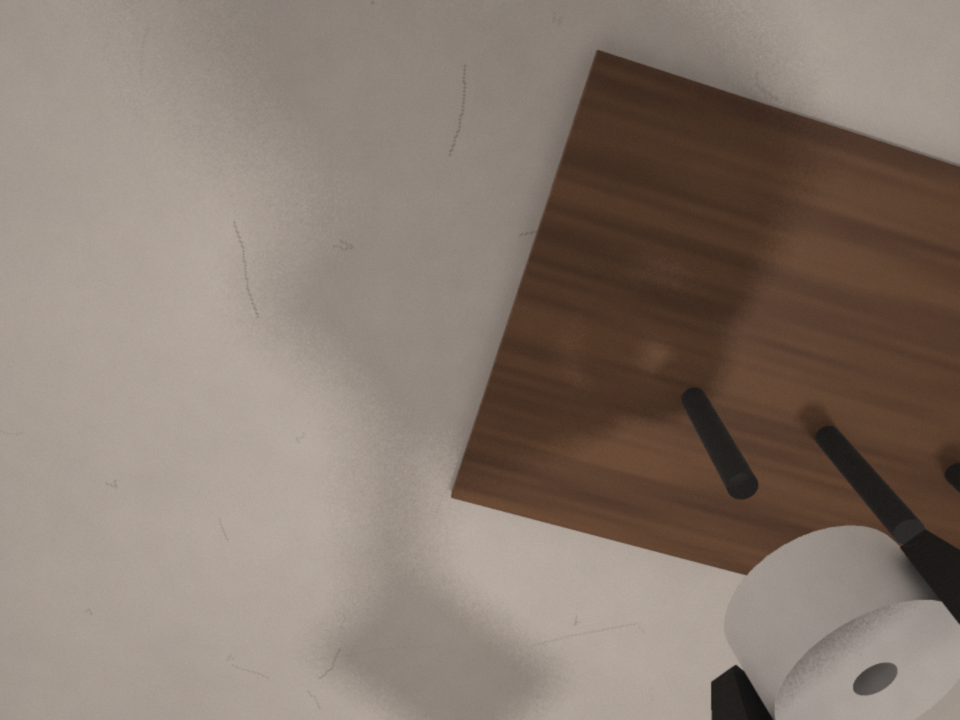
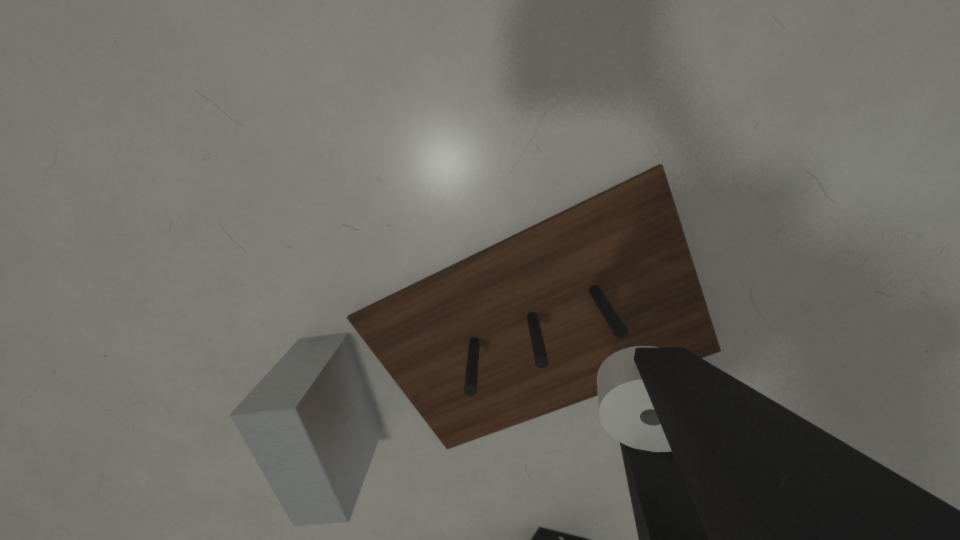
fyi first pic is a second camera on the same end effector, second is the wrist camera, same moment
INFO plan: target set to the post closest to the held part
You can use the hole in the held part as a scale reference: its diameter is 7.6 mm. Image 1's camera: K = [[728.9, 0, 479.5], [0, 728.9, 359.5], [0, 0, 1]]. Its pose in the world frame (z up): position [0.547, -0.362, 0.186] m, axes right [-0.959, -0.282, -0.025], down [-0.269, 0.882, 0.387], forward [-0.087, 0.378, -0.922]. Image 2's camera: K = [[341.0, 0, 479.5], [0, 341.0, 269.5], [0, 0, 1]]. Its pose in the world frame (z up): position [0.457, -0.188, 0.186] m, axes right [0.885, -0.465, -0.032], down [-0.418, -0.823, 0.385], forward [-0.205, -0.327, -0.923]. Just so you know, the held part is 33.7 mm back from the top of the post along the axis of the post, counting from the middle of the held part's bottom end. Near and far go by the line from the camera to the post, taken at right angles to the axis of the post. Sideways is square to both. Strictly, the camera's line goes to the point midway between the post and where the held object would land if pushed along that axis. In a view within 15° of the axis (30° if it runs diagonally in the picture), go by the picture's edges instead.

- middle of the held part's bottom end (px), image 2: (644, 381)
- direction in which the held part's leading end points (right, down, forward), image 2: [0.25, -0.44, 0.86]

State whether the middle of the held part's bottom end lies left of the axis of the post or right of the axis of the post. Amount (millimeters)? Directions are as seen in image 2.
left, 2.6 mm

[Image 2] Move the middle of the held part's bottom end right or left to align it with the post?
right
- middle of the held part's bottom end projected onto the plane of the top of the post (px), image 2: (614, 332)
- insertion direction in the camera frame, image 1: [0.02, -0.39, 0.92]
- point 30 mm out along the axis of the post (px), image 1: (793, 577)
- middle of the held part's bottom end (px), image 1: (813, 599)
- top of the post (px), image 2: (620, 331)

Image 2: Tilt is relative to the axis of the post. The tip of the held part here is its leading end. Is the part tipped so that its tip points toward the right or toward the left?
Its tip points toward the right.
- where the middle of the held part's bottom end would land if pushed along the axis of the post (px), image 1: (752, 493)
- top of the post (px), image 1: (742, 486)
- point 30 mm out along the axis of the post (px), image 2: (648, 374)
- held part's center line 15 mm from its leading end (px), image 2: (651, 413)
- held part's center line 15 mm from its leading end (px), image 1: (868, 670)
